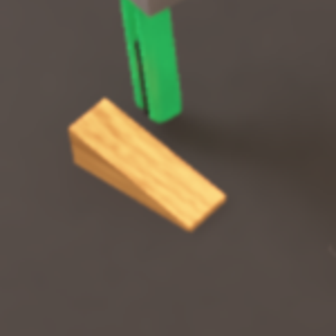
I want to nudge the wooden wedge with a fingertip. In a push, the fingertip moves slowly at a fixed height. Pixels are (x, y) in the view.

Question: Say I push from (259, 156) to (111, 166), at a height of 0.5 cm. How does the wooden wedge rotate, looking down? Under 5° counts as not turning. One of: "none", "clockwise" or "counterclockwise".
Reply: clockwise
